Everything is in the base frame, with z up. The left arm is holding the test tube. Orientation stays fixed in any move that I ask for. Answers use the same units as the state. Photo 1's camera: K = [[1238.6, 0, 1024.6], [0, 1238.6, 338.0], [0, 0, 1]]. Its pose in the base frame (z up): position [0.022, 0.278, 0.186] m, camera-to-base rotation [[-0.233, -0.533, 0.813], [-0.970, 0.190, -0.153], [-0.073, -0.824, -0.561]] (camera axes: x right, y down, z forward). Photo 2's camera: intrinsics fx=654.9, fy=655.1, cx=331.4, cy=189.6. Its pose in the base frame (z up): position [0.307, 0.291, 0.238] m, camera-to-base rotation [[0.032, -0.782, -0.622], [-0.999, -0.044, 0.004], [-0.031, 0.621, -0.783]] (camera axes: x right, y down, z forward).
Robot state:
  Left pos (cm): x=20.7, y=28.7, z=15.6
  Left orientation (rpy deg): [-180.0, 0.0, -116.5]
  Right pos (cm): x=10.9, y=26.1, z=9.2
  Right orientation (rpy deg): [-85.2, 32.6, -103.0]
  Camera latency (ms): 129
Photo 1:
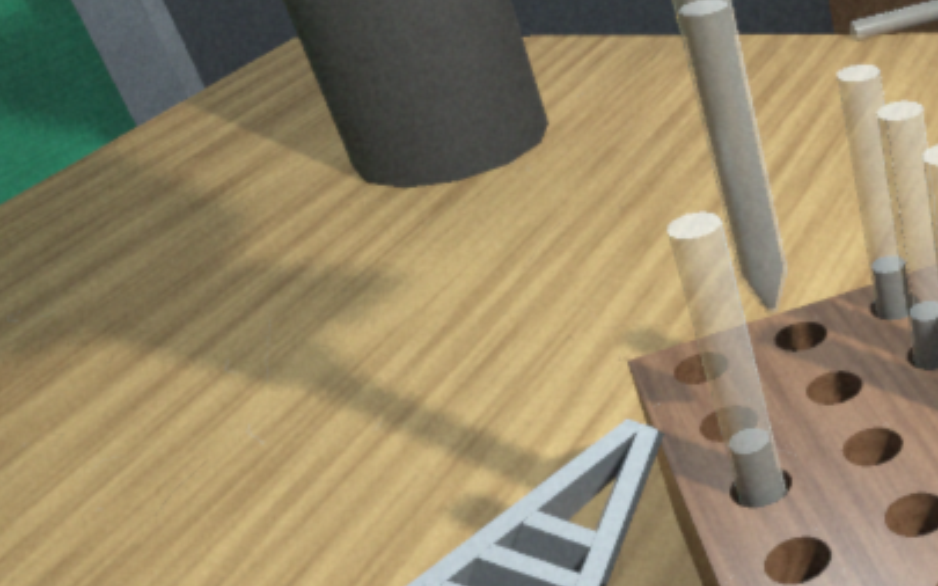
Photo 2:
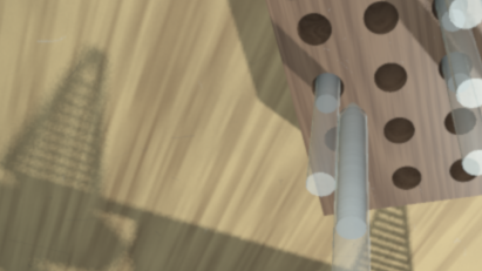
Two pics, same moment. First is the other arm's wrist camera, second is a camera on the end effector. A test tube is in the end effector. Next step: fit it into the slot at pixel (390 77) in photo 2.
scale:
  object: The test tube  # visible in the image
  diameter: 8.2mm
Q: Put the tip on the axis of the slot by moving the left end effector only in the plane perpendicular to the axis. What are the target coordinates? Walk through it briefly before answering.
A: Now at x=20.7, y=28.7, z=15.6
Move by x=-0.6, y=-1.3, z=0.0
x: 20.7 - 0.6 = 20.1
y: 28.7 - 1.3 = 27.4
z: 15.6 + 0.0 = 15.6
=> x=20.1, y=27.4, z=15.6
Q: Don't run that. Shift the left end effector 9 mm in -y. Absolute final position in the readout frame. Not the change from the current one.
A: x=20.7, y=27.8, z=15.6
